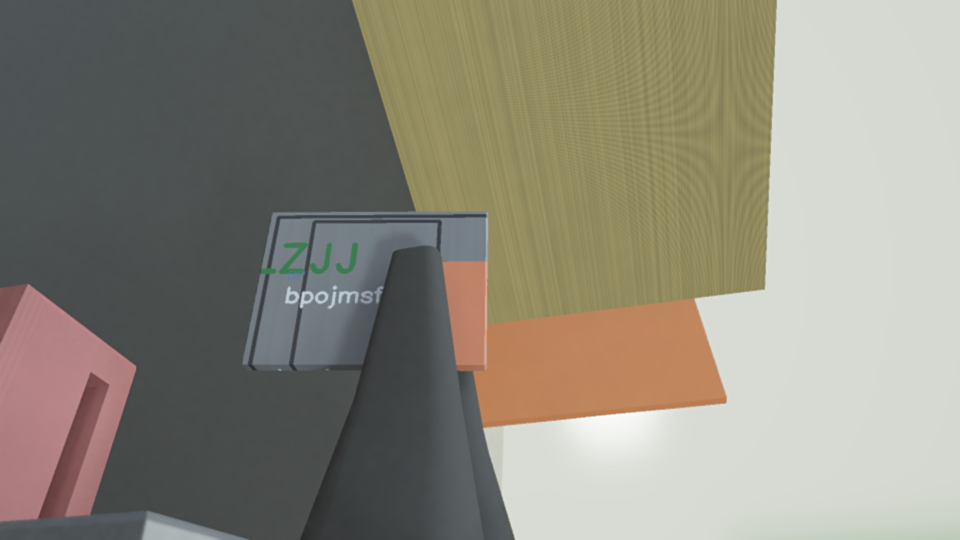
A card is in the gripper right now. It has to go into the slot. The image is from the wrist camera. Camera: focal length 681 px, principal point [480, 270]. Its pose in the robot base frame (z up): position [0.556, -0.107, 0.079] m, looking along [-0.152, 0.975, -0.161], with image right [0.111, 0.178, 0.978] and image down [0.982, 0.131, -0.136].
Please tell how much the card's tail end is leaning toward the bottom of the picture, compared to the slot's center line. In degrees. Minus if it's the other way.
7
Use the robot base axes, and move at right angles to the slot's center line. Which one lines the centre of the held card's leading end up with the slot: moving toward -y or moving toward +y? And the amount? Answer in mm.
14.3 mm -y
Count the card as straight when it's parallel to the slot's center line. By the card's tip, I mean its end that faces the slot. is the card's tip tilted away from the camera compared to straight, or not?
no
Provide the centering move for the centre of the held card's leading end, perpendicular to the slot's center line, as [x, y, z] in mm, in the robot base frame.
[21.8, -14.3, 0.0]
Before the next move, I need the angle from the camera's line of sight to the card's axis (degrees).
70
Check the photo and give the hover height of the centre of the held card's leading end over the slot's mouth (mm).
18.7
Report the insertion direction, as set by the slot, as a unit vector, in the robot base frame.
[0.00, 0.00, -1.00]
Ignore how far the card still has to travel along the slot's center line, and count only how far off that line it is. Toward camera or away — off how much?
15.6 mm away from the camera.
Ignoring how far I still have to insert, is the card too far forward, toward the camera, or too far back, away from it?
It's too far back.
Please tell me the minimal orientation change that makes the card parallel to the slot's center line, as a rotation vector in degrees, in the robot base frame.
[8, -7, 0]
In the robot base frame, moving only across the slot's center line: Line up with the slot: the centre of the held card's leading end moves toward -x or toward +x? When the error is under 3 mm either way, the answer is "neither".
+x
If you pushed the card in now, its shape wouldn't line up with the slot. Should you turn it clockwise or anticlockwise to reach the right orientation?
Turn it clockwise.
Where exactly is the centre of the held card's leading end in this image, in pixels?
[259, 287]
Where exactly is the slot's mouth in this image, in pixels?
[66, 475]
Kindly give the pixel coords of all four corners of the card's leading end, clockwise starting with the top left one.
[271, 212], [275, 220], [245, 370], [240, 364]
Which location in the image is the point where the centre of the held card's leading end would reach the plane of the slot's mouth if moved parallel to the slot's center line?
[139, 304]
